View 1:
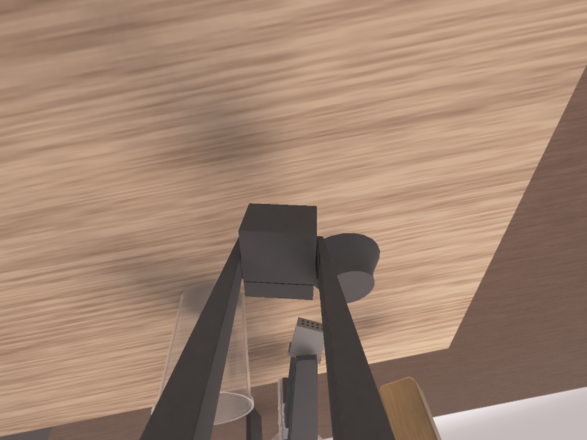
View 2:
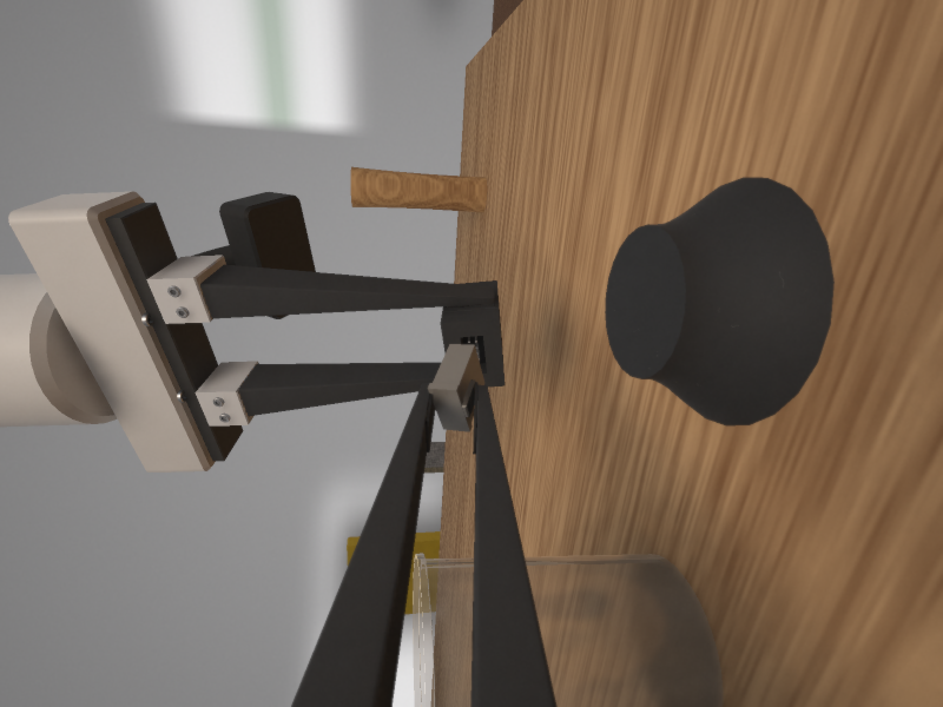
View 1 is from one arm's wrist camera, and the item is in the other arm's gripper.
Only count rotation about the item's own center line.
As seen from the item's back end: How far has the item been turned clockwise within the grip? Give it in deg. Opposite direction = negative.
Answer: -14

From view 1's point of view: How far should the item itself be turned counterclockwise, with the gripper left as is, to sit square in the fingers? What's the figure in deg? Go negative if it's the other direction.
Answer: 14

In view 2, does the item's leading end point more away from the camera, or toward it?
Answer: away
